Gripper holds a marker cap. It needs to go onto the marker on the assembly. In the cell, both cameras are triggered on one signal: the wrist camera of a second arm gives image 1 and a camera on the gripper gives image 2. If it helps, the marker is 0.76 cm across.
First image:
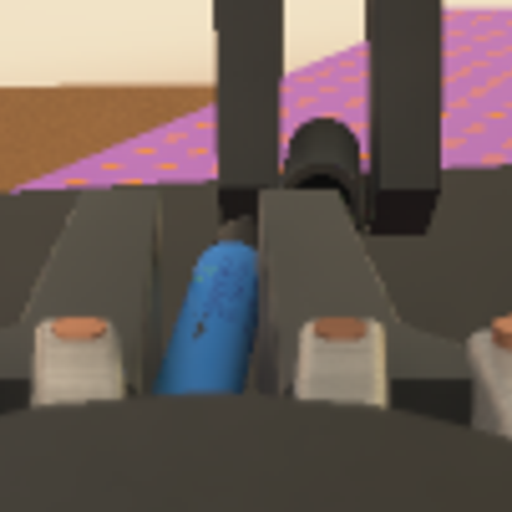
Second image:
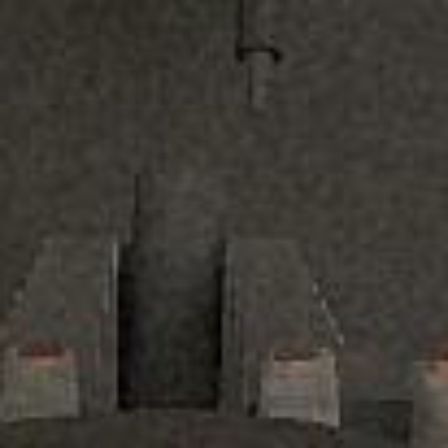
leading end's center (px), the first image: (320, 205)

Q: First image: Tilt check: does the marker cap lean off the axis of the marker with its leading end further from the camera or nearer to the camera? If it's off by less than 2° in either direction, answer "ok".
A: nearer

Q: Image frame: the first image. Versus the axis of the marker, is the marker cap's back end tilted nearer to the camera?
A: no
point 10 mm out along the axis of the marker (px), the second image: (253, 178)

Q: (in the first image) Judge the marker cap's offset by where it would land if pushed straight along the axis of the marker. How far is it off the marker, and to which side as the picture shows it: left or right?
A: 9.9 mm to the right

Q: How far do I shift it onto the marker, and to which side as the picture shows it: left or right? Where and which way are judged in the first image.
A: 9.9 mm to the left
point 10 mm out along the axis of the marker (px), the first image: (251, 206)

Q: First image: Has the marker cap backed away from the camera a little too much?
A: No

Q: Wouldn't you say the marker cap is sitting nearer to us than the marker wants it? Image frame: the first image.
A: Yes
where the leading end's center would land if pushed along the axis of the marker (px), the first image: (318, 224)
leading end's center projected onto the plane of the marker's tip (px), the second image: (186, 108)
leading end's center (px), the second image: (181, 175)
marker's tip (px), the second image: (256, 113)
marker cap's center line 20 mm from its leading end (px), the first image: (322, 181)
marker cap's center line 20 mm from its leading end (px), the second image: (175, 315)
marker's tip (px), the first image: (245, 224)
